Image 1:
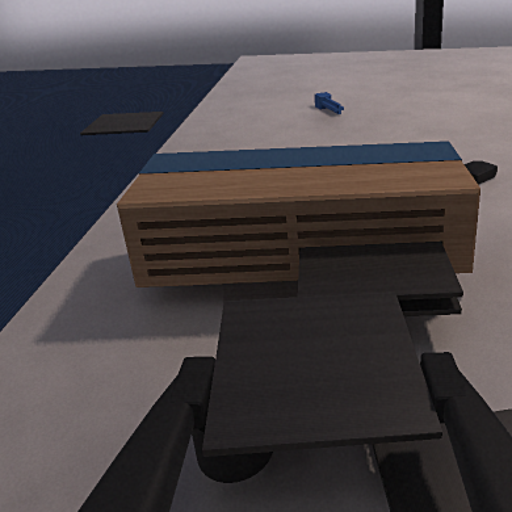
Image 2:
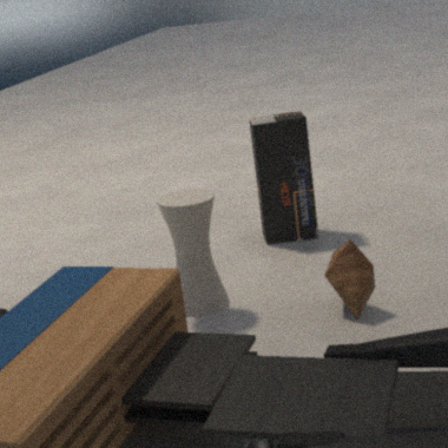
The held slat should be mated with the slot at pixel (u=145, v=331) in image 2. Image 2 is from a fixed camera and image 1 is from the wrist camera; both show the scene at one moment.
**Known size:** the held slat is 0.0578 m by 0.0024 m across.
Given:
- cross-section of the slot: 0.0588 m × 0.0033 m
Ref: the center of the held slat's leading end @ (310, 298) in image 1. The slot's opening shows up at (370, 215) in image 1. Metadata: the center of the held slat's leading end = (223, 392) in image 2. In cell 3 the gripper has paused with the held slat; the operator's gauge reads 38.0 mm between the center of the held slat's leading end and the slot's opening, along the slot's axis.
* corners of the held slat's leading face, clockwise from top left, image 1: (224, 300), (394, 291), (394, 297), (225, 306)
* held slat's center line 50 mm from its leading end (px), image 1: (322, 420)
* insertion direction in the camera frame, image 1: [-0.02, -0.43, 0.90]
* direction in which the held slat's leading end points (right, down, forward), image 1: [-0.09, -0.44, 0.89]
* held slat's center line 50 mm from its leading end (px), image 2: (369, 399)
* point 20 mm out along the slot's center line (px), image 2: (194, 333)
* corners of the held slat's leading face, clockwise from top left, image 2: (242, 355), (242, 361), (202, 435), (202, 428)
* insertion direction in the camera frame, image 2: [-0.91, 0.04, 0.42]
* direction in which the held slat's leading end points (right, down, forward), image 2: [-0.93, 0.04, 0.36]
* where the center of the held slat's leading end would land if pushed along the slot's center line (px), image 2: (125, 385)
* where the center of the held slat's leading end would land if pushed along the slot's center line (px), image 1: (311, 242)

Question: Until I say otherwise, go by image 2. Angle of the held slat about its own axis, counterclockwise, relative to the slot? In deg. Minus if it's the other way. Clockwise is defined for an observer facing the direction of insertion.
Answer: -2

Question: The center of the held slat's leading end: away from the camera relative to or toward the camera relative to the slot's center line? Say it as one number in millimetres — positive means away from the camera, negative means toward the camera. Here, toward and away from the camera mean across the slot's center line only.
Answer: -16

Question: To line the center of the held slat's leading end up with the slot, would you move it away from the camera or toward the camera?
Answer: away

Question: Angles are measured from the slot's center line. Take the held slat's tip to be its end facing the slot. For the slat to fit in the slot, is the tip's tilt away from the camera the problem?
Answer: No

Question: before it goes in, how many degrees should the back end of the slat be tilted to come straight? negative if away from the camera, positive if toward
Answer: +4°

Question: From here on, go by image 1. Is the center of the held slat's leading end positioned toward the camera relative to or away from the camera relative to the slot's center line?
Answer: away

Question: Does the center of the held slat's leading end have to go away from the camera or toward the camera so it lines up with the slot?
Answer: toward
